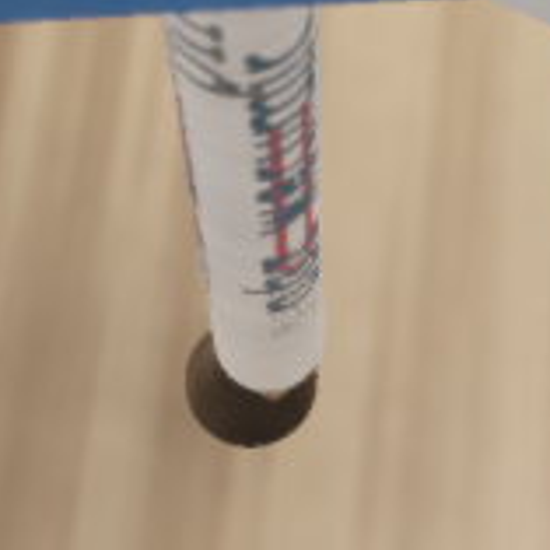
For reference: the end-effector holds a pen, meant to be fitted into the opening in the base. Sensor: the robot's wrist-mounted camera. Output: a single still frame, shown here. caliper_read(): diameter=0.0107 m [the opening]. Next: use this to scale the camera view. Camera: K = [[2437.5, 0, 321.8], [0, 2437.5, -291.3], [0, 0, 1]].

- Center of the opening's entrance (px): x=251, y=380
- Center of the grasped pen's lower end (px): x=274, y=397
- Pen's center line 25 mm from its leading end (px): x=266, y=305
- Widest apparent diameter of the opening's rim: 134 px
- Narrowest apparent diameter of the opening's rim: 131 px
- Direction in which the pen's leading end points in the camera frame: [0.01, 0.50, 0.86]
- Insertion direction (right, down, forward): [0.01, 0.51, 0.86]
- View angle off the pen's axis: 14°
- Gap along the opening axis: 2 mm
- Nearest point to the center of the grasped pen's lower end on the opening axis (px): x=250, y=372
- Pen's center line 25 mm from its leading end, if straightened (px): x=266, y=304
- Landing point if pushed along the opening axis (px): x=275, y=404

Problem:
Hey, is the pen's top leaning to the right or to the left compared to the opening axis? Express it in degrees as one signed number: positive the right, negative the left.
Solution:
0

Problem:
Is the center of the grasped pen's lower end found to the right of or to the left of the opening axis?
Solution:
Right

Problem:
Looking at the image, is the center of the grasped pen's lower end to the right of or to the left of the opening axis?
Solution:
Right

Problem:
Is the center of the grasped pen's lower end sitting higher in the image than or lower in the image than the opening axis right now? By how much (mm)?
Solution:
2 mm lower
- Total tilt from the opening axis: 0°
